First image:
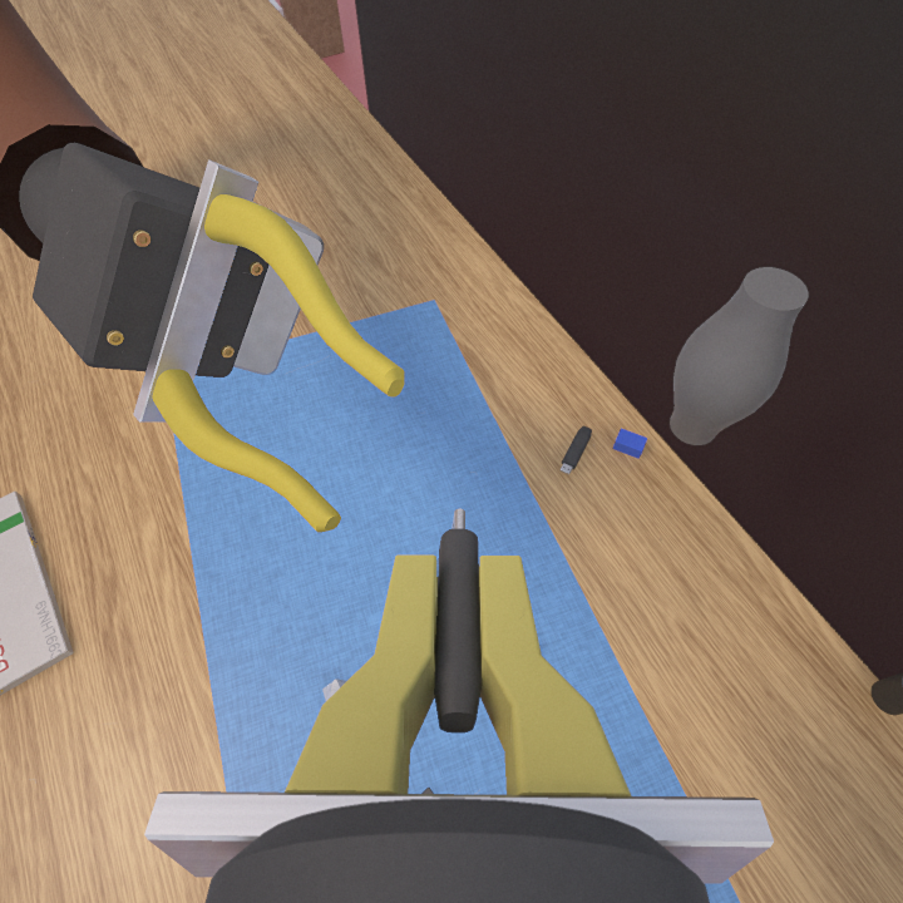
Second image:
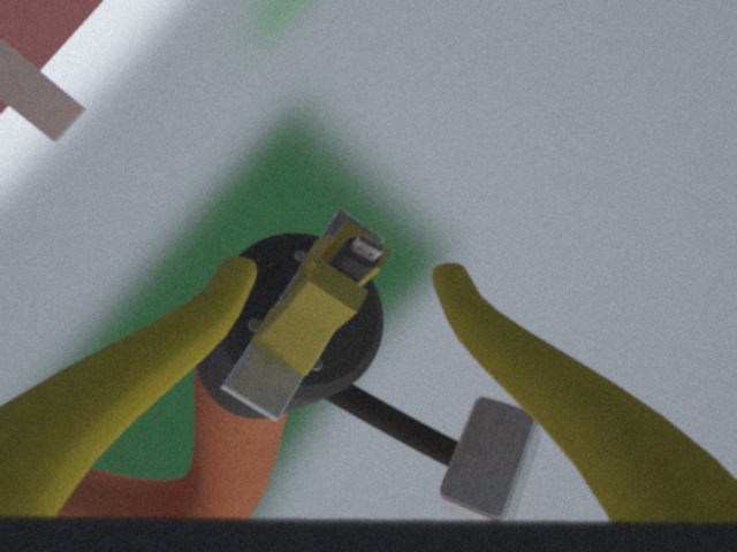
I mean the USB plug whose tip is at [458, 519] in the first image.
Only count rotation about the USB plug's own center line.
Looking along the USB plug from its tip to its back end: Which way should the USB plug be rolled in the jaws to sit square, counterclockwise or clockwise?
Clockwise
